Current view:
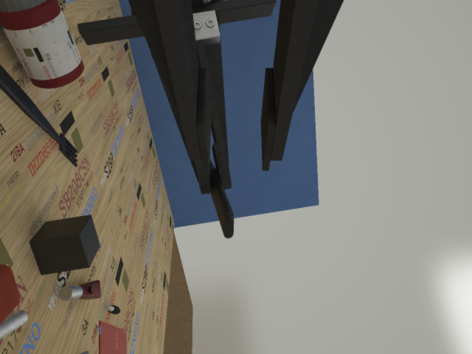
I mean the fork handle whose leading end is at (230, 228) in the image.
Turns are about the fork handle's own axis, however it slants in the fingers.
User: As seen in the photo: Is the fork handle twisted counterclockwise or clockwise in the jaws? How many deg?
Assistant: Clockwise, 10°
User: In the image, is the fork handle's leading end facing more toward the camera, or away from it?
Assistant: Toward
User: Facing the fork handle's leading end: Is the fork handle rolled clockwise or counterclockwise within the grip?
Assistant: Clockwise
